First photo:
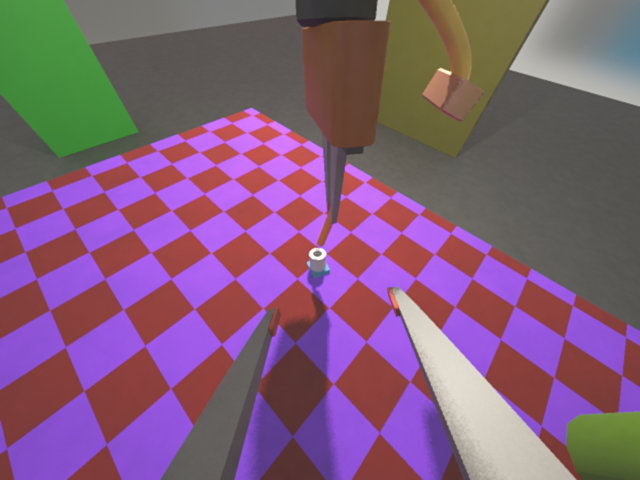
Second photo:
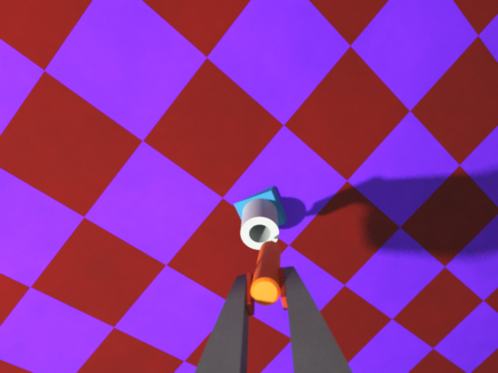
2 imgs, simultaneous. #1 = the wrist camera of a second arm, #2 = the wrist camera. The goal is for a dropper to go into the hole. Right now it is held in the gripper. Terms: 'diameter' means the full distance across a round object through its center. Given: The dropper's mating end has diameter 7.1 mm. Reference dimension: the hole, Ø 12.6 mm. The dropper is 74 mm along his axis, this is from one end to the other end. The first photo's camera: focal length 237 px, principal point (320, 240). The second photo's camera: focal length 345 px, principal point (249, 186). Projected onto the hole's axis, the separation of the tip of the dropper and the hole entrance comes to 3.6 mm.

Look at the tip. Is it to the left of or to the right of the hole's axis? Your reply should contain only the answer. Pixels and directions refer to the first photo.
Left
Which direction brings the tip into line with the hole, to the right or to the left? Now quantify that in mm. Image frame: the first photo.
2.9 mm right
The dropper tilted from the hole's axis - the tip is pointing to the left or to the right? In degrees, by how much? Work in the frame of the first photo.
19° left
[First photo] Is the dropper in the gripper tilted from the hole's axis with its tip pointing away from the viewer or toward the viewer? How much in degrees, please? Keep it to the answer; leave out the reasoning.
2° toward
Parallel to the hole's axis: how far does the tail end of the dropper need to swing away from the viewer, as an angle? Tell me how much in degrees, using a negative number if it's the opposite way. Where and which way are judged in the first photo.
-2
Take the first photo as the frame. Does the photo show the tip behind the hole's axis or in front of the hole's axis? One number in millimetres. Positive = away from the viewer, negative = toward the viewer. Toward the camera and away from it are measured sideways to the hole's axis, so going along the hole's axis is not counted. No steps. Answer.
-6.5
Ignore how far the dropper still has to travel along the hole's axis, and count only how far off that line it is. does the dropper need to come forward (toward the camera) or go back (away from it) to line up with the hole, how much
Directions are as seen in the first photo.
back, 6.5 mm
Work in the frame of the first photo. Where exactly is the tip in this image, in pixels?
(315, 255)
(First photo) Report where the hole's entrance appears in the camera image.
(317, 253)
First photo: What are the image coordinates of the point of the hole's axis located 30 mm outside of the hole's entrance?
(316, 236)
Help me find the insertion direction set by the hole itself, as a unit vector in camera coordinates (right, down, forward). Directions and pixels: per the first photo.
[0.02, 0.76, 0.65]
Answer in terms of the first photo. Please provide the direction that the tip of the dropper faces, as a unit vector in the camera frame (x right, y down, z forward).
[-0.31, 0.76, 0.58]
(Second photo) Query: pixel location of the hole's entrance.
(259, 233)
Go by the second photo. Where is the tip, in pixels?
(271, 240)
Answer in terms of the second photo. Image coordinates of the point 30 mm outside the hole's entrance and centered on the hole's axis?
(259, 266)
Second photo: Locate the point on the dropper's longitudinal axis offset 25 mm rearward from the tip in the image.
(269, 253)
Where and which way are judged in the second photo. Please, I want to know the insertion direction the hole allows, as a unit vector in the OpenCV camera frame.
[0.03, -0.42, 0.91]
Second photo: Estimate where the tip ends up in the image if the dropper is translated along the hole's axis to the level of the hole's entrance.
(271, 237)
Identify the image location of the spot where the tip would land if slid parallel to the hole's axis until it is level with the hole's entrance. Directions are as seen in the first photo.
(315, 257)
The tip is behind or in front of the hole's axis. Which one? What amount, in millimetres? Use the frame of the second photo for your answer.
2.7 mm behind
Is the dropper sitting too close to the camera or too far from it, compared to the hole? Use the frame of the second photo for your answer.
Too far
